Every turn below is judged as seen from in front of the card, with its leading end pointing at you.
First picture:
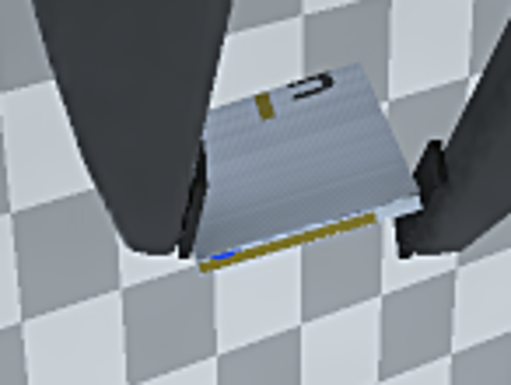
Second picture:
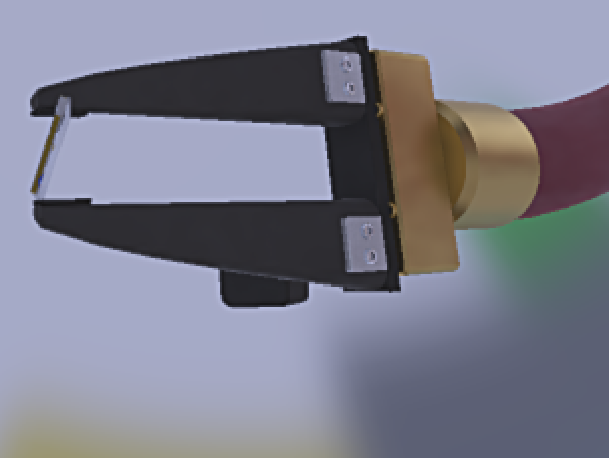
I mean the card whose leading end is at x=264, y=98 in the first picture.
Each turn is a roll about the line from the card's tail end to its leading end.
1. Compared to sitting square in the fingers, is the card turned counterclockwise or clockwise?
Clockwise
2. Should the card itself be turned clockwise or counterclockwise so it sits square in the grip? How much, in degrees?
20° counterclockwise
